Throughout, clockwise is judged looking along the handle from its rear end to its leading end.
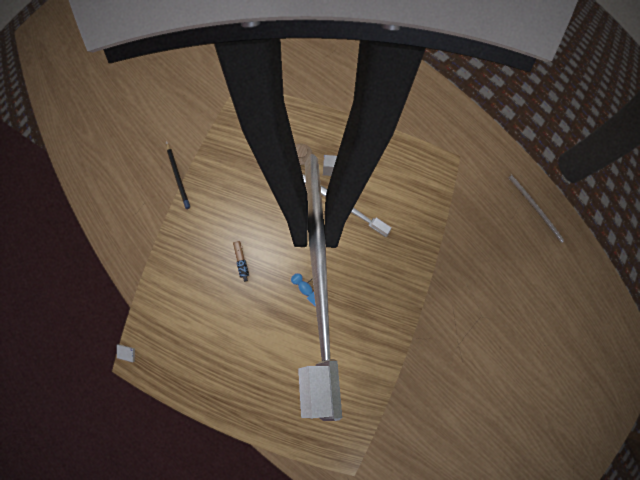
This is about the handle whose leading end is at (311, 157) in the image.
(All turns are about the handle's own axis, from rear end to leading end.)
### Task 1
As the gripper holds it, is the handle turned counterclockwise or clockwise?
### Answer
clockwise

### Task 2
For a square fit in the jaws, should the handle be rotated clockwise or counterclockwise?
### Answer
counterclockwise
